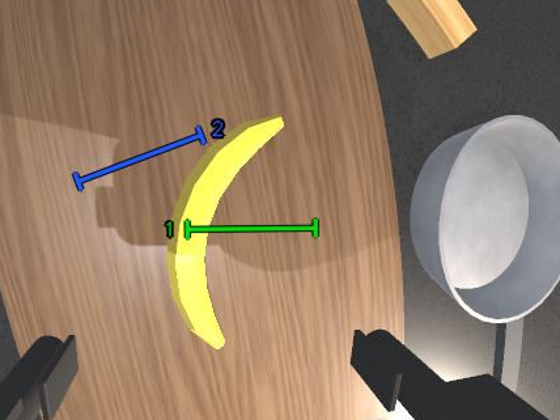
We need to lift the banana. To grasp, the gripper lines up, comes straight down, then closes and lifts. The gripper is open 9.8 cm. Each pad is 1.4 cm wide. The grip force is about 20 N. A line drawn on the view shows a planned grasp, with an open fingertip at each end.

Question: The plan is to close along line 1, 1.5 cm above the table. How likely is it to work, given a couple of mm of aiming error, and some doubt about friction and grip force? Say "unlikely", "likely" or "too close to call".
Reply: unlikely
